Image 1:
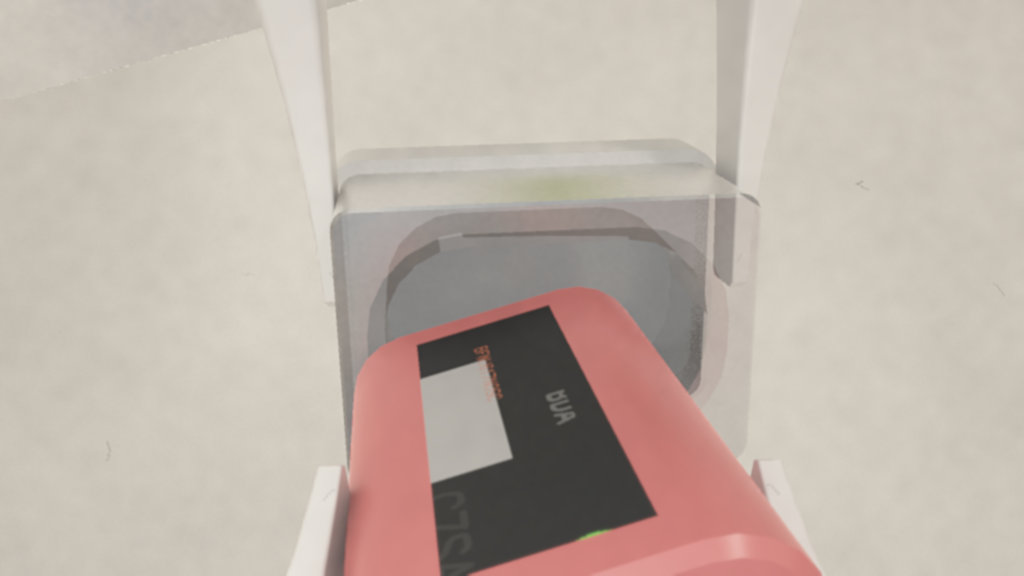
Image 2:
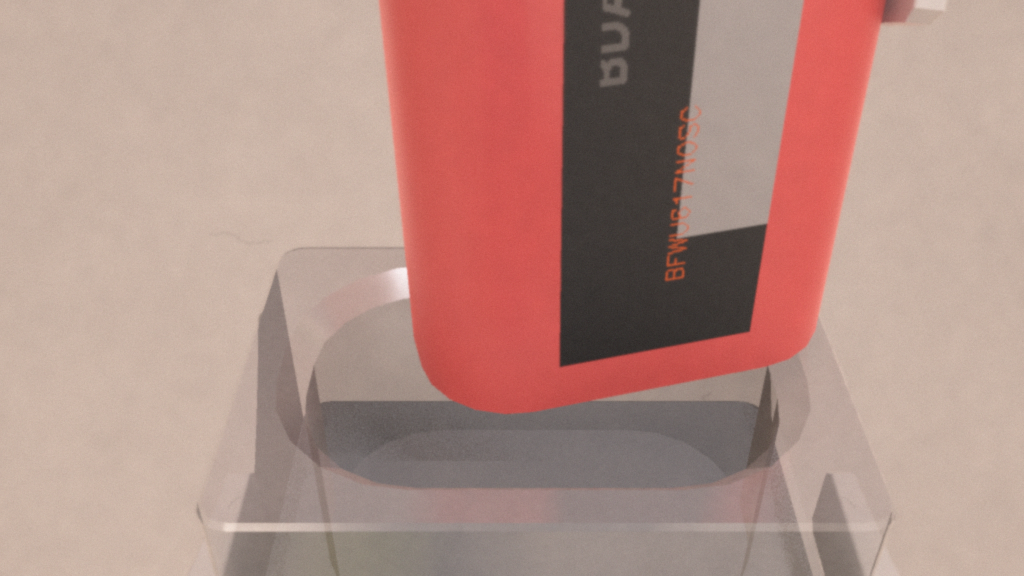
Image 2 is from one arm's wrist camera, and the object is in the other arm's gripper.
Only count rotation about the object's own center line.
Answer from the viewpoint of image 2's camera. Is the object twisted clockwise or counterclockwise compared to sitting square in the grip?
counterclockwise
